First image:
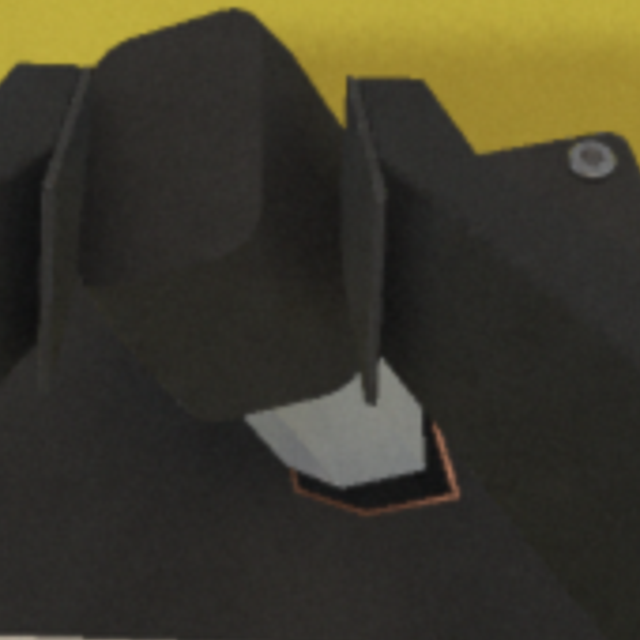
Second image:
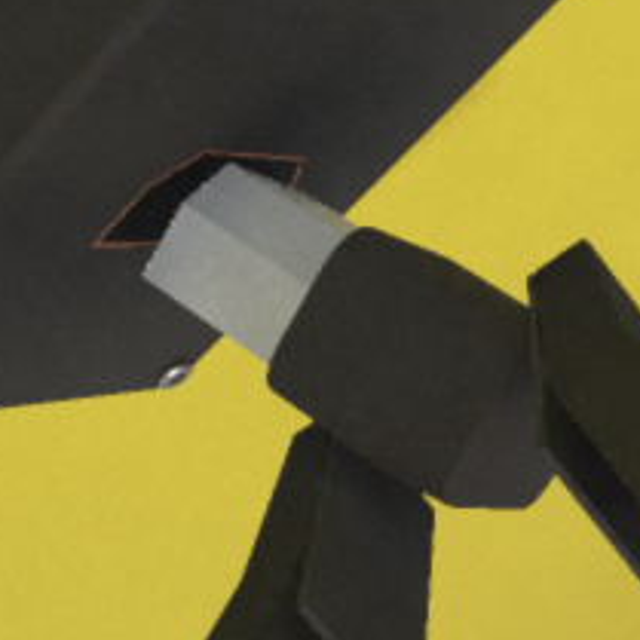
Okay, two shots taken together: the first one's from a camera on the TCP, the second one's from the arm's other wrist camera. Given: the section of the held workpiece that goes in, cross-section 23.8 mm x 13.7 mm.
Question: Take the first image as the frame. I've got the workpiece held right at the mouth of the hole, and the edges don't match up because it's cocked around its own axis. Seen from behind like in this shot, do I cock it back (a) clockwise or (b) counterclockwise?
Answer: b
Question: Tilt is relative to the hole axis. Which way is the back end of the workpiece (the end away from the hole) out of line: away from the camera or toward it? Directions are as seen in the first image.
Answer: Toward it
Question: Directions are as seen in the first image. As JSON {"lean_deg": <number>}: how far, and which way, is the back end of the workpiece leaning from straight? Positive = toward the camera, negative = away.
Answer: {"lean_deg": 4}
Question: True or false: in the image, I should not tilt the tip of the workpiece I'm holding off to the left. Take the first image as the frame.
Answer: False
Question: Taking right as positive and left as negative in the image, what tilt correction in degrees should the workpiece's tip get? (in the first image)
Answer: -22°
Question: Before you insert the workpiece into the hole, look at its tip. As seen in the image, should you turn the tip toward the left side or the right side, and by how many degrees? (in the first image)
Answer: The left side, 22 degrees
